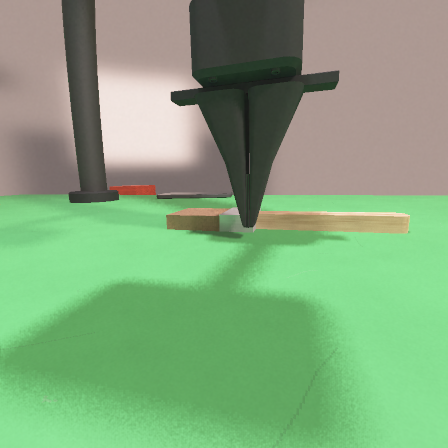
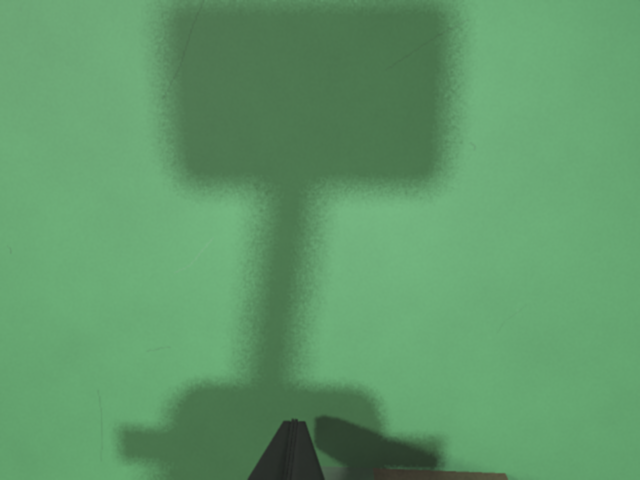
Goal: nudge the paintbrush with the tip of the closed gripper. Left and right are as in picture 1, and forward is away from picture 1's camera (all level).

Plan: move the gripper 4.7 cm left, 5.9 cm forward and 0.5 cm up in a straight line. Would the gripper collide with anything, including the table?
Yes
